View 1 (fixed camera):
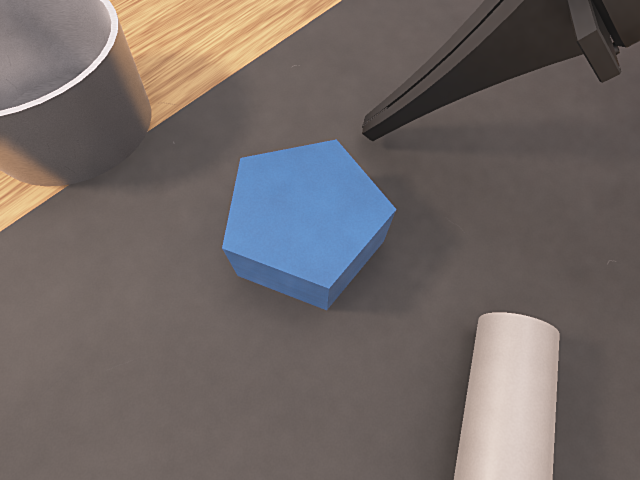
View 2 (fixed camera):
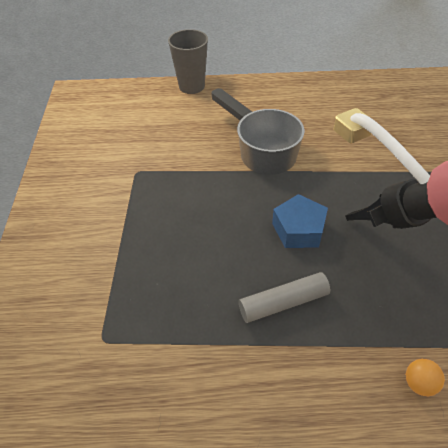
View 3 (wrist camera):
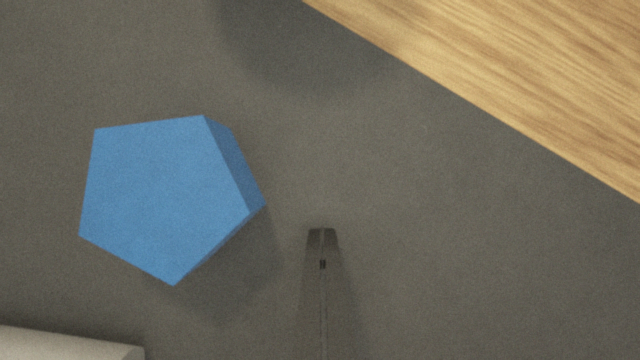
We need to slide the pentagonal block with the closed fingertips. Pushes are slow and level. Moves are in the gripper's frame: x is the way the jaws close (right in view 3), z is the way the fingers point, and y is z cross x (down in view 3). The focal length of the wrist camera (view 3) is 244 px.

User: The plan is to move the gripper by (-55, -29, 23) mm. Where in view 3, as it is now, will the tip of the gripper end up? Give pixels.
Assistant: (223, 168)

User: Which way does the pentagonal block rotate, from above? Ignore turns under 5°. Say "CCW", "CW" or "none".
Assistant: CCW

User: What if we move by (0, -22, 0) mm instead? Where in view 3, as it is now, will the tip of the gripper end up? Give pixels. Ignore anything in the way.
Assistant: (321, 205)
